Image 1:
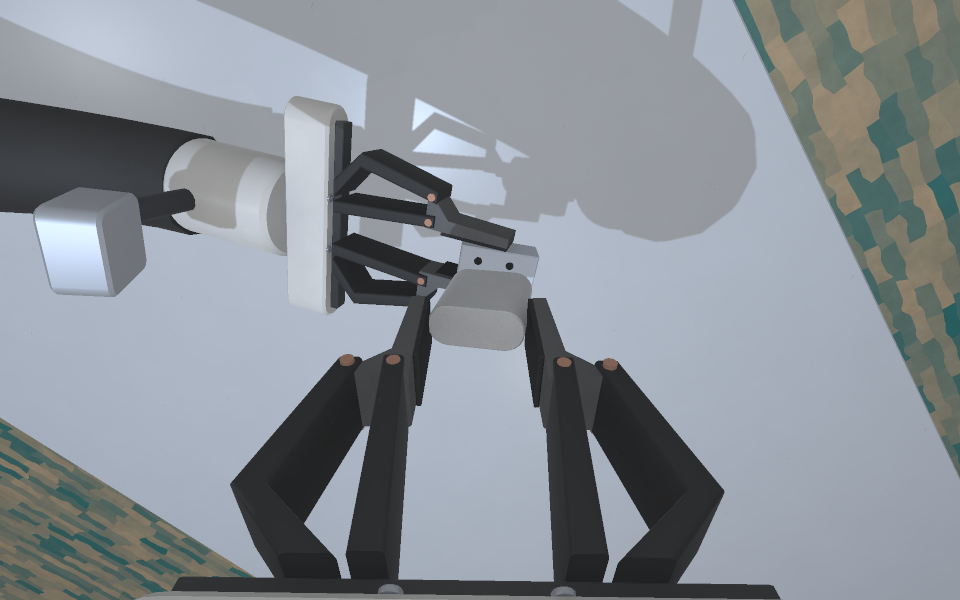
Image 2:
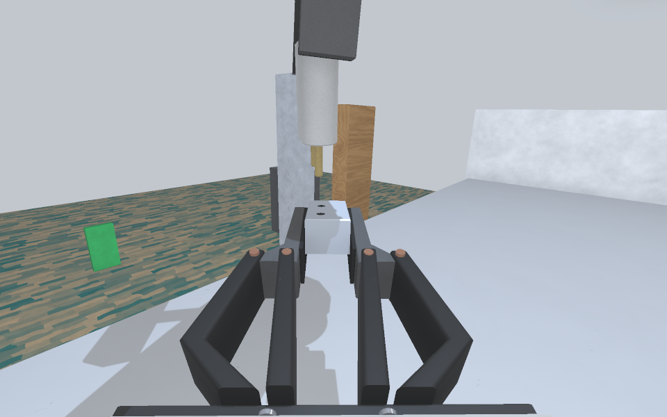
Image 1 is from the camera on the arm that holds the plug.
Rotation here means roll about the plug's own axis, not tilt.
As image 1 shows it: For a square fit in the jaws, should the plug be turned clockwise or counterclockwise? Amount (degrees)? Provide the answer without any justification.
0 deg
